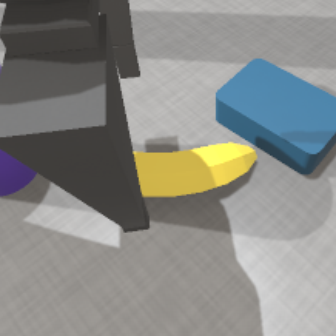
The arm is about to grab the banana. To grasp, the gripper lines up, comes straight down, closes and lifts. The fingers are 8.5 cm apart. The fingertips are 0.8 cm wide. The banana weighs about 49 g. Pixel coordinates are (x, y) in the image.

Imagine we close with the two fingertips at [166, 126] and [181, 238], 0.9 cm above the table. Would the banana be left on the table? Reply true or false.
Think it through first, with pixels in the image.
Way in: clear.
The fingers overlap it by 1.7 cm from their tips.
Width at the pads: 3.1 cm
Once gripped, the pads press on it about 5° from head-on.
Weight: about 49 g
Center of mass: [173, 170], 0.4 cm horizontally from the middle of where it's gripped
The pads can hold that.
Answer: false
